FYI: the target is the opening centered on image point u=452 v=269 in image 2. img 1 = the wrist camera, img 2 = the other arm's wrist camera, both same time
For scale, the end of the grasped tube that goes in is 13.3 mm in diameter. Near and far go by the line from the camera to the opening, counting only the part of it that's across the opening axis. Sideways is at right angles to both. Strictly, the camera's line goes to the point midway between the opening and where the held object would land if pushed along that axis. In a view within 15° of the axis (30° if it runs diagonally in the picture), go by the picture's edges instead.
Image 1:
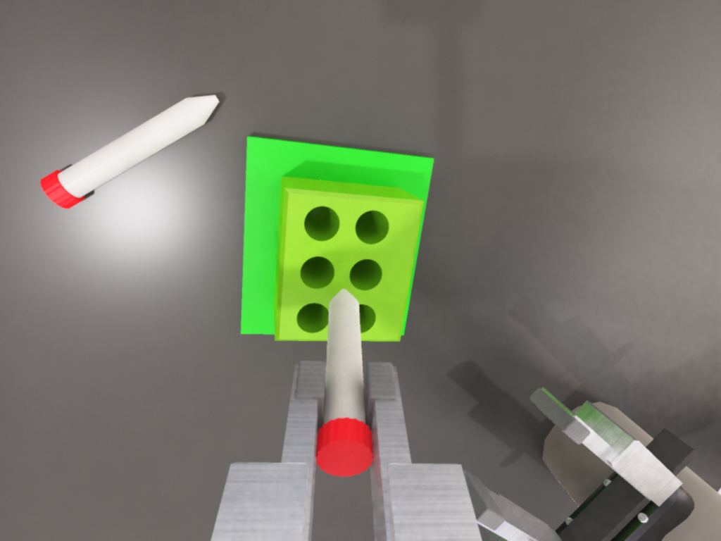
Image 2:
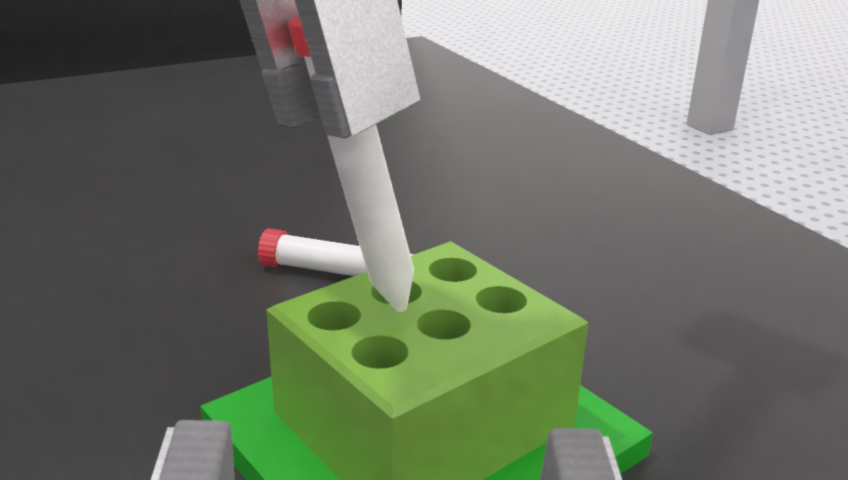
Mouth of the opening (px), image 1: x=322, y=223
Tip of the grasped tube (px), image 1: x=343, y=291
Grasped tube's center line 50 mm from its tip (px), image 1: x=344, y=365
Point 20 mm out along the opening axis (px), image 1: x=328, y=235
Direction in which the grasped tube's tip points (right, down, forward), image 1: [-0.04, -0.50, 0.87]
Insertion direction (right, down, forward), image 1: [-0.21, -0.34, 0.92]
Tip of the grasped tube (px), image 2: x=401, y=308
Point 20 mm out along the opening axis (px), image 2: x=455, y=215
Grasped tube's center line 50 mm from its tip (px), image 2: x=358, y=156
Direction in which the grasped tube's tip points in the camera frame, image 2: [0.22, 0.86, 0.46]
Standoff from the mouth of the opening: 3.0 mm
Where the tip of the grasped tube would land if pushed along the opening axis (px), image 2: x=401, y=317
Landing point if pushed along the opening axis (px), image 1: x=342, y=289

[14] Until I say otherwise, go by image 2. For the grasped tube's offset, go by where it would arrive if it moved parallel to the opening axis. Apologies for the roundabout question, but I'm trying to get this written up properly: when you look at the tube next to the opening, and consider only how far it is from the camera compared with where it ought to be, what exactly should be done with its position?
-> Move it farther from the camera

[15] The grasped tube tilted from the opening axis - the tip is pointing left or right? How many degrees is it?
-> Right, 14°

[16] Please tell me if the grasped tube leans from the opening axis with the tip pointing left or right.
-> Right
